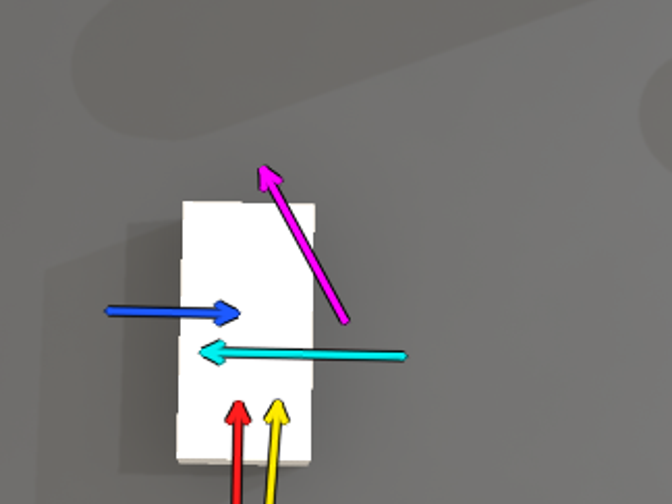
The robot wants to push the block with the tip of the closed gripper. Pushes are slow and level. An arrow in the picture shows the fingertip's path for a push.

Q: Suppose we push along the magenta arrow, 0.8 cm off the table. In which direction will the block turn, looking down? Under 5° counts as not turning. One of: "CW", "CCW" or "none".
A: CCW
